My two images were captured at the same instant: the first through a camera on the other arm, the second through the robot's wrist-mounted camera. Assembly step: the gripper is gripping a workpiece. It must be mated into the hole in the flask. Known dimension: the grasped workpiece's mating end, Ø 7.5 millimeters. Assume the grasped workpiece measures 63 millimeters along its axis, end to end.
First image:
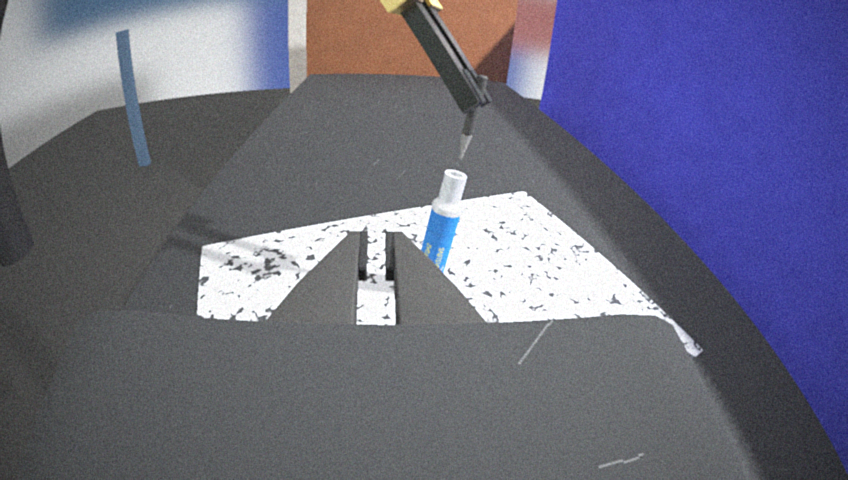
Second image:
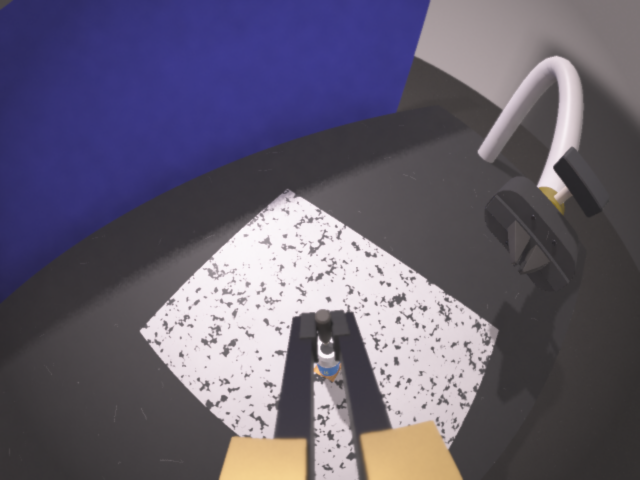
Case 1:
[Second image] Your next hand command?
It's lined up and straight, so push it straight in.
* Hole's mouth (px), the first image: (456, 174)
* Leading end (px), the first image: (460, 159)
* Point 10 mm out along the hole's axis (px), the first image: (459, 161)
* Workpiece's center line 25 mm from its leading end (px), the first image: (469, 126)
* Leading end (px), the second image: (326, 344)
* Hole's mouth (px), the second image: (327, 347)
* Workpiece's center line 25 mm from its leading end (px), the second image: (325, 335)
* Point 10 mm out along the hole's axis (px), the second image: (327, 345)
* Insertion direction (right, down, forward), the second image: [0.04, 0.60, 0.80]
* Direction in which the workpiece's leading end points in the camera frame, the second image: [0.05, 0.60, 0.80]
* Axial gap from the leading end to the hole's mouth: 12.0 mm
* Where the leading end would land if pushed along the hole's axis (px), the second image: (326, 347)
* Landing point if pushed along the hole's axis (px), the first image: (456, 174)
